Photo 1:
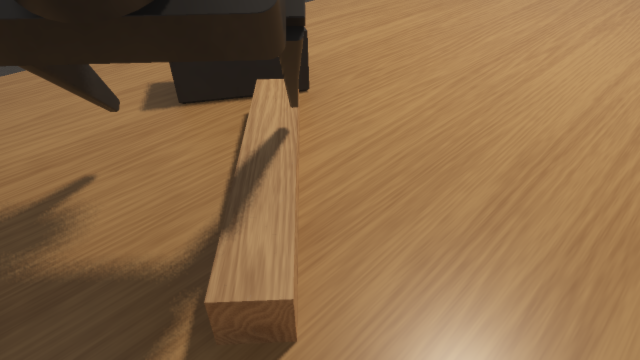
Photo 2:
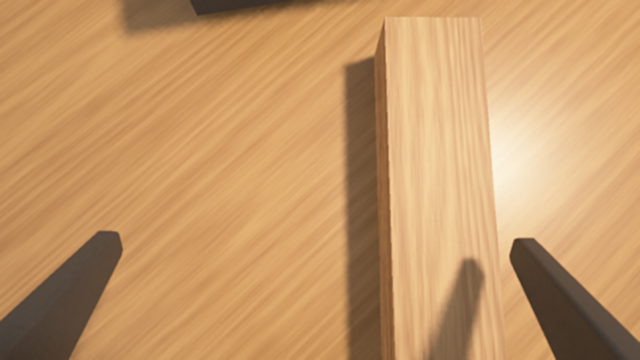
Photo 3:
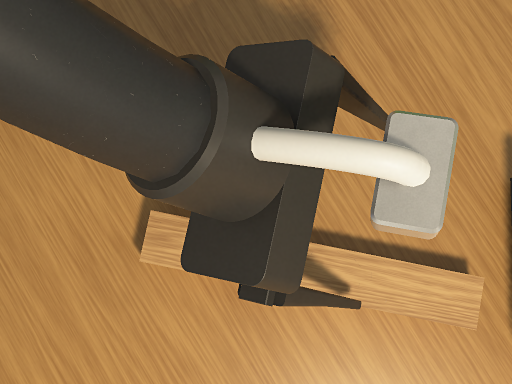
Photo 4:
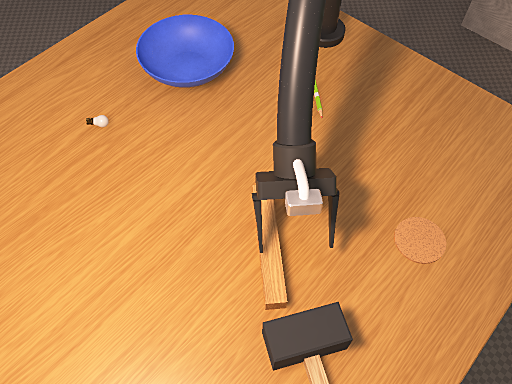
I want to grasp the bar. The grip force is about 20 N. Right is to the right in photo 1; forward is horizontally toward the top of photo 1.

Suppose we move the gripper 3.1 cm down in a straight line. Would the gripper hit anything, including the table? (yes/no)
yes
